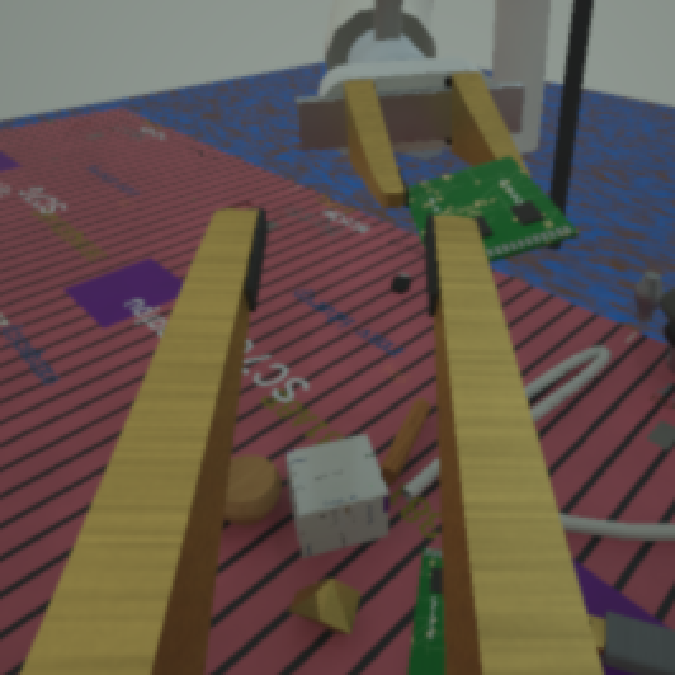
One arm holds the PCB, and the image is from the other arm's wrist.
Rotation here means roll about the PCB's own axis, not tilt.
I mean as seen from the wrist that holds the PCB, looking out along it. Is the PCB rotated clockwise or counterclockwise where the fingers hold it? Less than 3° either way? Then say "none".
Clockwise
